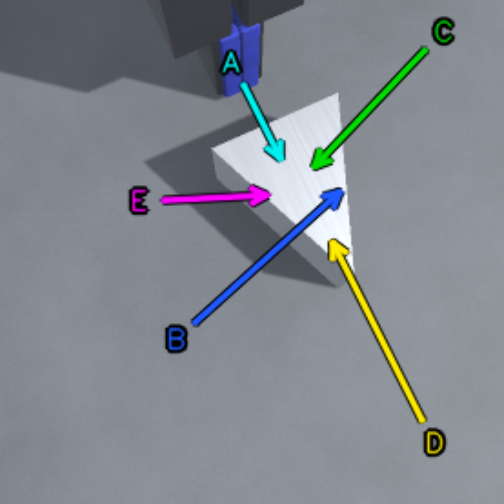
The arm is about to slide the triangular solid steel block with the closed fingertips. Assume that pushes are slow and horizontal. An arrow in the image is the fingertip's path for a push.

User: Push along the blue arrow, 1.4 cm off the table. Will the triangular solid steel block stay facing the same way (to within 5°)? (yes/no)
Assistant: no
